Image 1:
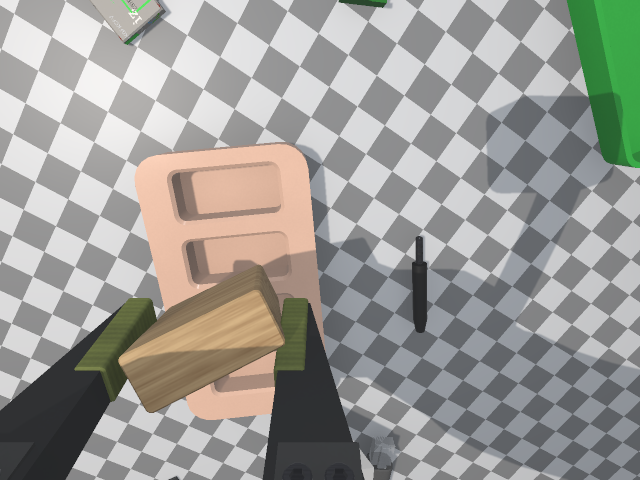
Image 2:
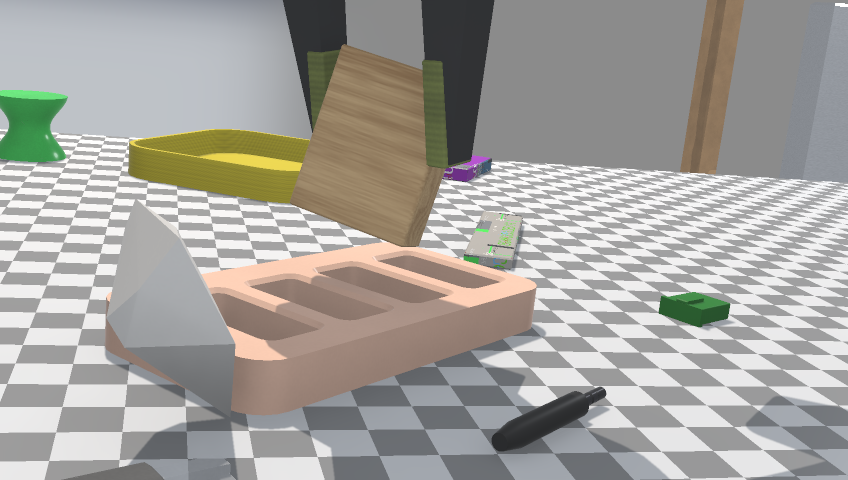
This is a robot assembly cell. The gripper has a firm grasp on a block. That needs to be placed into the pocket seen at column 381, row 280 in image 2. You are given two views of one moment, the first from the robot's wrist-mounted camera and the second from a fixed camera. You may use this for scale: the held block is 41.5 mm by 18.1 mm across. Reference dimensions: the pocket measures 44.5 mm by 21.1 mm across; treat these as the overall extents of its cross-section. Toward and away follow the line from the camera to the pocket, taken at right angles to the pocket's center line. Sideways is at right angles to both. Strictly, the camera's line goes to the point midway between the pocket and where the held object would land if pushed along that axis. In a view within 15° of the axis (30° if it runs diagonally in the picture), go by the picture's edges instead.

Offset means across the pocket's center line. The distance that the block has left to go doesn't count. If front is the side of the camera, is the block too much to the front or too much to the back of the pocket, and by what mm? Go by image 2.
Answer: Too much to the front, 6.2 mm.
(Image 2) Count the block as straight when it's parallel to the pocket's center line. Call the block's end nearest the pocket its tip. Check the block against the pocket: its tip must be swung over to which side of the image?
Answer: Right
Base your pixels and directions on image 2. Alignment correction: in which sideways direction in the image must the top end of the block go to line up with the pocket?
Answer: Left
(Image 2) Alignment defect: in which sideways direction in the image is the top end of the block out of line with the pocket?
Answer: Right
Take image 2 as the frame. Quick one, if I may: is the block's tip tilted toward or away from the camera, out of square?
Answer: Toward
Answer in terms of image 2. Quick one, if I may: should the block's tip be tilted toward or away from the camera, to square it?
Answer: Away
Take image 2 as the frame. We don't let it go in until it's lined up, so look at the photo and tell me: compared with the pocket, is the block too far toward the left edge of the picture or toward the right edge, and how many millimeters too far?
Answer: Toward the left edge, 10.8 mm
